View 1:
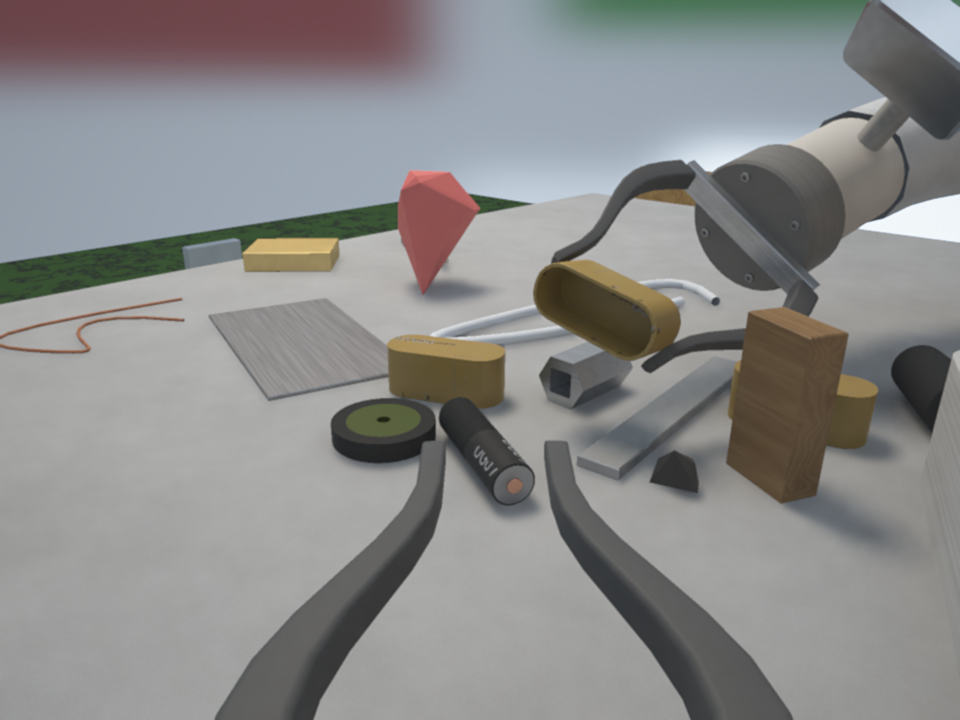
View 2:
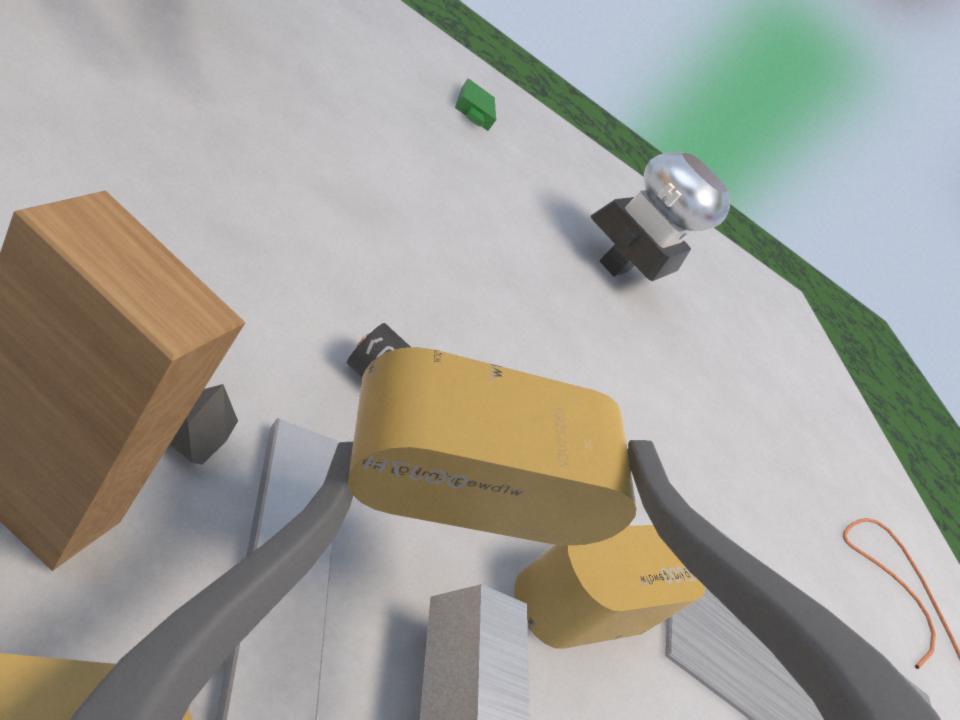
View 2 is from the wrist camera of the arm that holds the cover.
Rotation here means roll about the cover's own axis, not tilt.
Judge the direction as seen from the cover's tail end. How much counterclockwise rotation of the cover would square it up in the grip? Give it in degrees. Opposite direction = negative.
+22
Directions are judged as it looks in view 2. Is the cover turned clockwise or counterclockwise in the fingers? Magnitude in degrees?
22° clockwise
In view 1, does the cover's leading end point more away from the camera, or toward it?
Toward
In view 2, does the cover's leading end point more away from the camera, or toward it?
Away
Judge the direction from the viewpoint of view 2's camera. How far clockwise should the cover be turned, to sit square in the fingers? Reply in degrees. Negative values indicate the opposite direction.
-22
